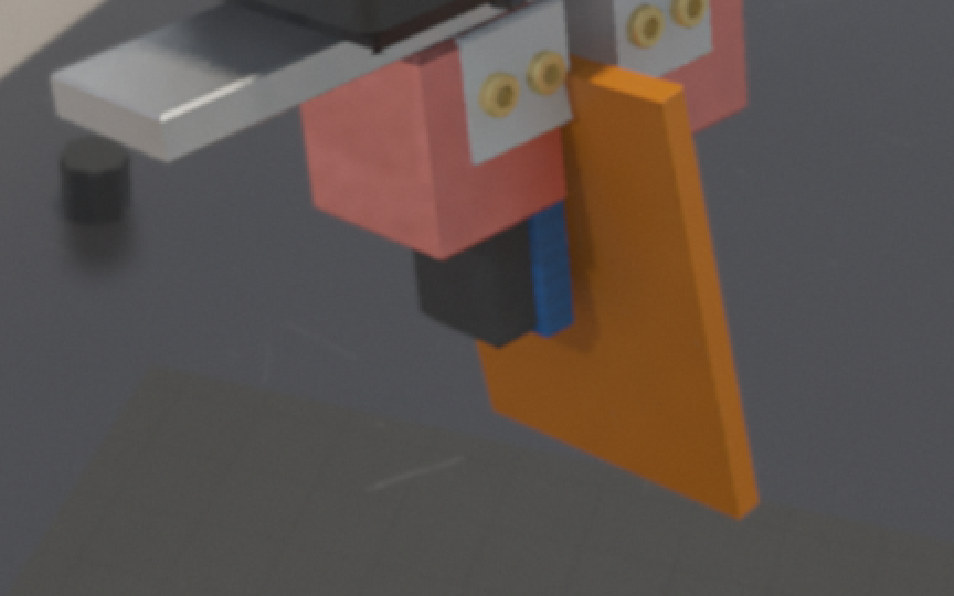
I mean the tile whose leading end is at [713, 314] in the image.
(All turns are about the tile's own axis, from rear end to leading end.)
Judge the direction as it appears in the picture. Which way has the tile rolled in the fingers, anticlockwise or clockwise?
Anticlockwise
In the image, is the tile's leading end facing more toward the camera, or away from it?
Toward
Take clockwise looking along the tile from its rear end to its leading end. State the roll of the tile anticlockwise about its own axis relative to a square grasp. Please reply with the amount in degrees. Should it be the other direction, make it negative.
-8
